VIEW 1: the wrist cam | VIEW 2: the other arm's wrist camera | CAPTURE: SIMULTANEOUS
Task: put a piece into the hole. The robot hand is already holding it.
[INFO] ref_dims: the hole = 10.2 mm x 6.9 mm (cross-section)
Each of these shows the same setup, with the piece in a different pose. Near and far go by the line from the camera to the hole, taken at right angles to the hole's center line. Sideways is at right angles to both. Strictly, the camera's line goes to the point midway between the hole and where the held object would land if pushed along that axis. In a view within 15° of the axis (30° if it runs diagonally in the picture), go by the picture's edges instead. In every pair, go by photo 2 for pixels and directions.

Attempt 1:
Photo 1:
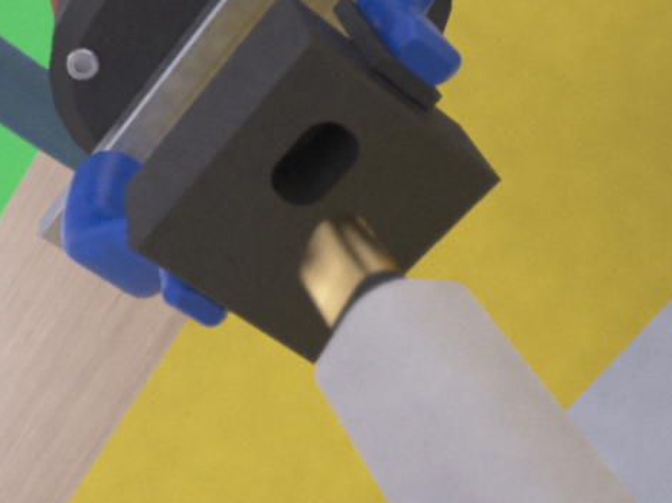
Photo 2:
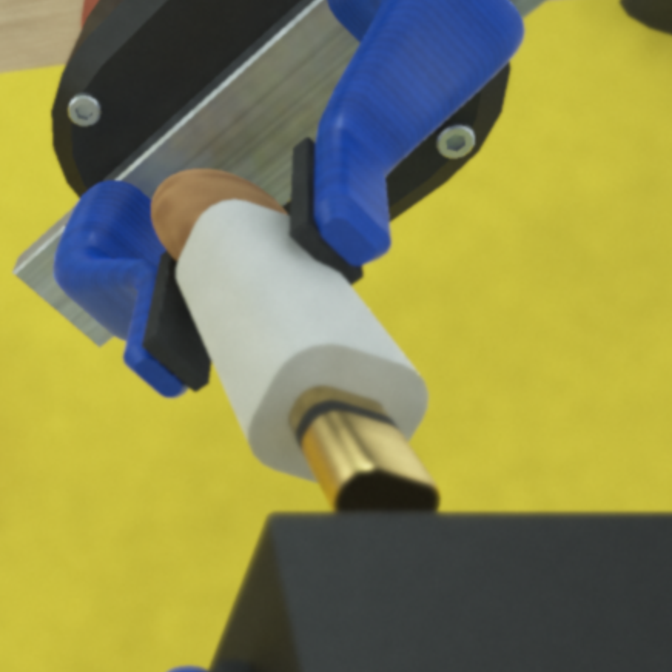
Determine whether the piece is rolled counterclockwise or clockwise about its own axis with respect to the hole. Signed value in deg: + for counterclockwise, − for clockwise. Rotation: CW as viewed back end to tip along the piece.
+19
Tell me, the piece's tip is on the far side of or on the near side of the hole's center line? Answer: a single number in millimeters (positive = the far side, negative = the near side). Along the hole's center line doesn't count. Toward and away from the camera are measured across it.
+4.4
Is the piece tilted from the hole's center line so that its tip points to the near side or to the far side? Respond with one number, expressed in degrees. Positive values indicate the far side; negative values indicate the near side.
-20
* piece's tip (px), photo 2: [387, 502]
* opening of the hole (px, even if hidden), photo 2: [379, 583]
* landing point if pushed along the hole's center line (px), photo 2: [417, 605]
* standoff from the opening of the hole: 9.2 mm

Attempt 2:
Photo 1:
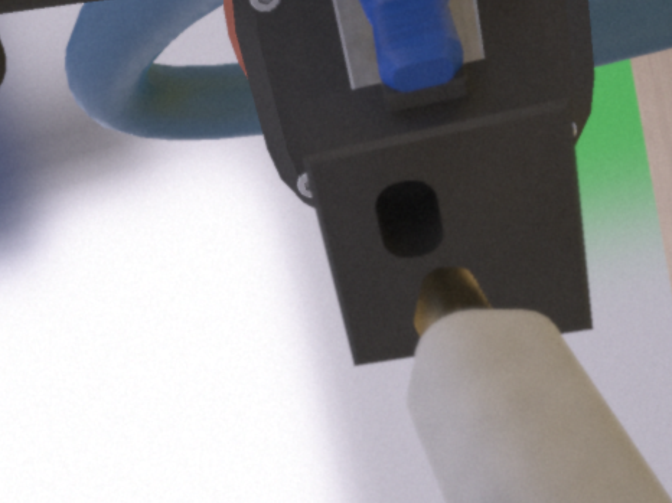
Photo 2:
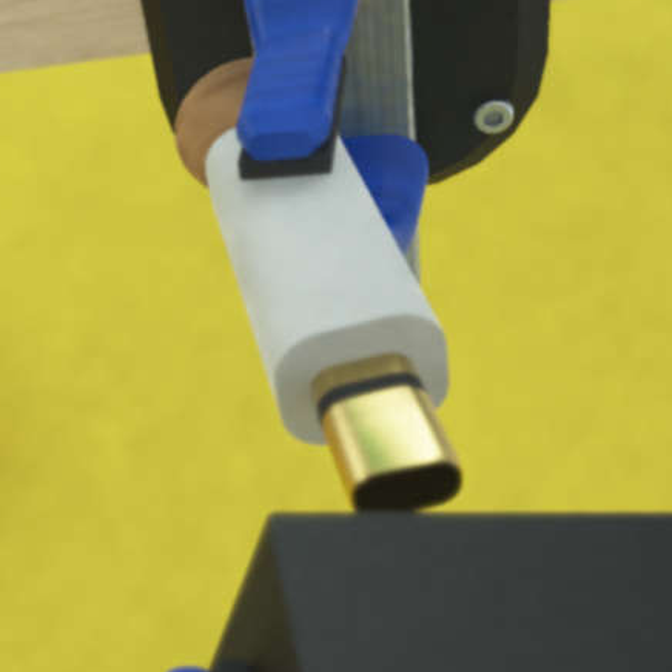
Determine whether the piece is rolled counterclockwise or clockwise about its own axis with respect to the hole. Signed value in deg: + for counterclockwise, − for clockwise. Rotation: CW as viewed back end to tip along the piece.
-19
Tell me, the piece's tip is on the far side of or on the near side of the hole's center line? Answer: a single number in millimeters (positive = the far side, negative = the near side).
+3.9
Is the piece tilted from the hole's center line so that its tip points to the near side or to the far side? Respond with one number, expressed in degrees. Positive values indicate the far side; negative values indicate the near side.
-9
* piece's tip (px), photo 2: [406, 490]
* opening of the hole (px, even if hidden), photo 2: [379, 583]
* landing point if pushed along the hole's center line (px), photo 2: [440, 597]
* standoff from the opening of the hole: 9.6 mm
